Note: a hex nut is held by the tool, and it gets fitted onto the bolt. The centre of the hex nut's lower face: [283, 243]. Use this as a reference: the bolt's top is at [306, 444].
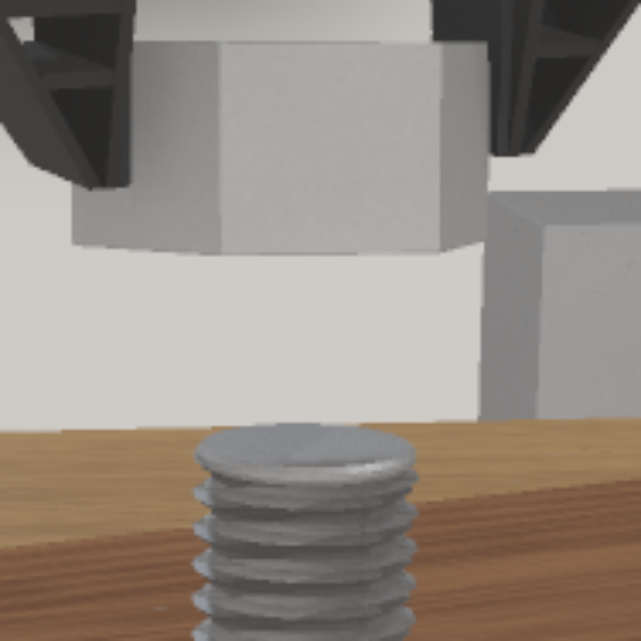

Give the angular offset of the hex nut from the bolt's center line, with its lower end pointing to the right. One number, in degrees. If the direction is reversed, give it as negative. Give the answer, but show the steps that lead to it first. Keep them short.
Lower end at [283, 243]
20 mm back along its center line: [283, 45]
If it were straight, that would be at [285, 46]
The difference has a component of 2.7 px to the left
At about 9.81 px/mm, that's 2.7 / 9.81 = 0.3 mm
Its tail end leans asin(0.3 / 20) = 1° that way, so its lower end points to the right
So: 1
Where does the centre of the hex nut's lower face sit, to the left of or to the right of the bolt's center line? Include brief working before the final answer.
Lower end at [283, 243], bolt at [306, 444]
Gap along the axis ≈ 20.2 mm
Pushed straight on, it lands at [280, 435]
Its miss has a component of 26.3 px to the left
Scale that way ≈ 9.54 px/mm
Offset = 26.3 / 9.54 = 2.8 mm
So: left
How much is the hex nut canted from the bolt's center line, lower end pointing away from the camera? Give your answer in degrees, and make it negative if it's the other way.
-5
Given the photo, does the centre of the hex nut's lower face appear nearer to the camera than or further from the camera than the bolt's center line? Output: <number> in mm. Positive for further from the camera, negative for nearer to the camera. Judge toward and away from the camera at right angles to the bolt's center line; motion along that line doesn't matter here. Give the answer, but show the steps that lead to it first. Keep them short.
Lower end at [283, 243], bolt at [306, 444]
Gap along the axis ≈ 20.2 mm
Pushed straight on, it lands at [280, 435]
Its miss has a component of 8.6 px further from the camera
Scale that way ≈ 2.01 px/mm
Offset = 8.6 / 2.01 = 4.3 mm
So: 4.3
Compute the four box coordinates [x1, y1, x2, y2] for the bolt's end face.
[203, 423, 410, 467]
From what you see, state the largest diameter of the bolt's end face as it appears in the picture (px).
207
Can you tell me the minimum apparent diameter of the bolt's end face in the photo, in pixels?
44
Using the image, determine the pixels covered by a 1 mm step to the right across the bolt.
9.6
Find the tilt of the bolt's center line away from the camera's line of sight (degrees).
78
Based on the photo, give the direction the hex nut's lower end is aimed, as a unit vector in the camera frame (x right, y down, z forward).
[-0.01, 0.97, 0.22]
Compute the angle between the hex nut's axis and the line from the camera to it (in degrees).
87
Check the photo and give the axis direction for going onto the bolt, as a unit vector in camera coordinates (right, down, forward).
[-0.02, 0.95, 0.31]
